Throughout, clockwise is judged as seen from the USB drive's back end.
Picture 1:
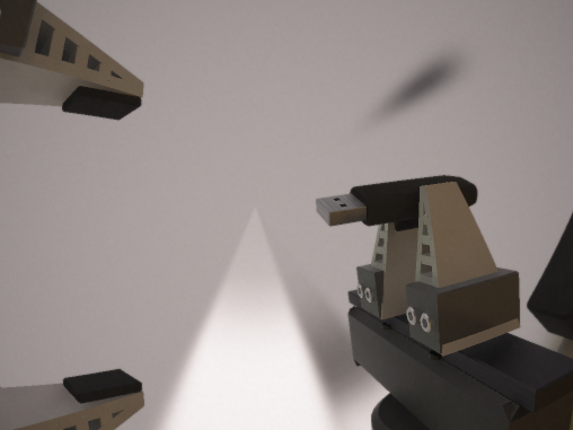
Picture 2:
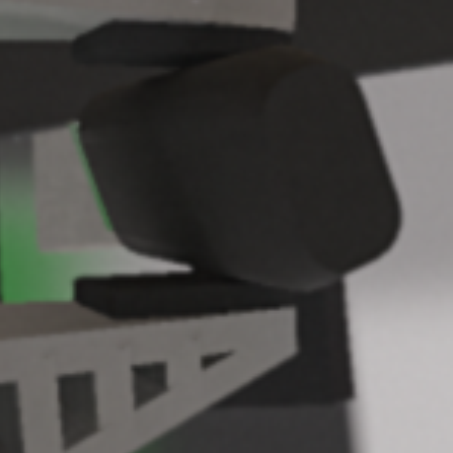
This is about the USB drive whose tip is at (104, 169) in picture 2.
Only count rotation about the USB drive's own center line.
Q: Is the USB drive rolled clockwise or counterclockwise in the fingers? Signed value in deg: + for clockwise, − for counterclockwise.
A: -21.7
